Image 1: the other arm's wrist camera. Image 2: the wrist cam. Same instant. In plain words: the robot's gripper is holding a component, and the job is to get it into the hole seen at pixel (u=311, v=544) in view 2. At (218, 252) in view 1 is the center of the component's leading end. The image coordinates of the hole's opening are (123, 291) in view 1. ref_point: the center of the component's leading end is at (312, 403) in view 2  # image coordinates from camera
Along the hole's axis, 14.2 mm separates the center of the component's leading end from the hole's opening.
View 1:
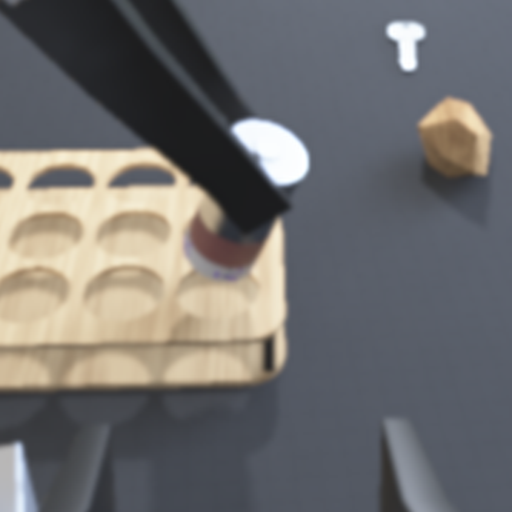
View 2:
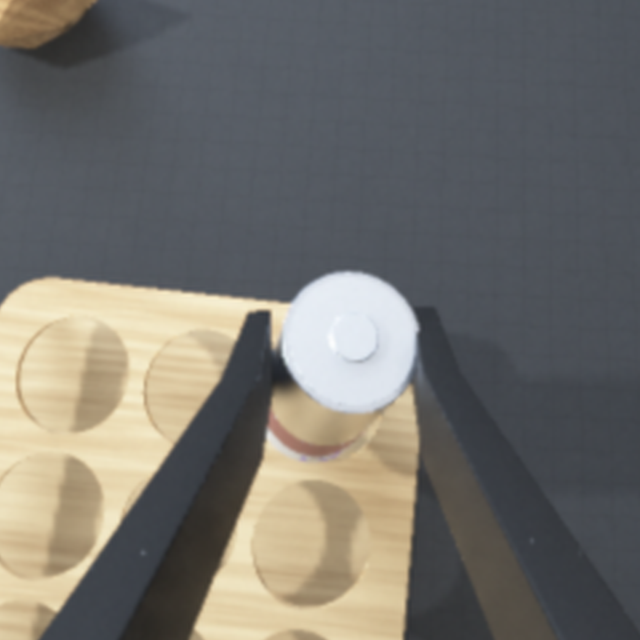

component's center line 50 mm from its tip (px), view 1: (267, 150)
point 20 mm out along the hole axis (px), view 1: (117, 247)
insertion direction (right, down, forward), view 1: [0.00, 0.82, 0.57]
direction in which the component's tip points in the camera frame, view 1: [-0.34, 0.68, 0.65]
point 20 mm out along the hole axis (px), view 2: (306, 571)
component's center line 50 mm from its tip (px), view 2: (353, 338)
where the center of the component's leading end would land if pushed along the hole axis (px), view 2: (315, 396)
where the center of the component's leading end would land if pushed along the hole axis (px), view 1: (220, 283)

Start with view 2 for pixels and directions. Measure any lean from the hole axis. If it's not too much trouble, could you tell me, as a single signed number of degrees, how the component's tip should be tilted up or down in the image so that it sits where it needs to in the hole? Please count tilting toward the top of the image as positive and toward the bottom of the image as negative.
+19°

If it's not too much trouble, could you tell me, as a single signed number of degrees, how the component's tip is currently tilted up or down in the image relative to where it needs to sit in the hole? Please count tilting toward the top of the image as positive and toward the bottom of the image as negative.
-19°

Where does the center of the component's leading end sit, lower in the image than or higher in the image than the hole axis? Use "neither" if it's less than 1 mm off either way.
higher

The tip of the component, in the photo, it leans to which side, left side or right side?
left

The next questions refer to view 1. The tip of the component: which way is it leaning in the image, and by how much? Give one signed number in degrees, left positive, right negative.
18°

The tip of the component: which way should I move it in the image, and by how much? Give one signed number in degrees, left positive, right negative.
-18°
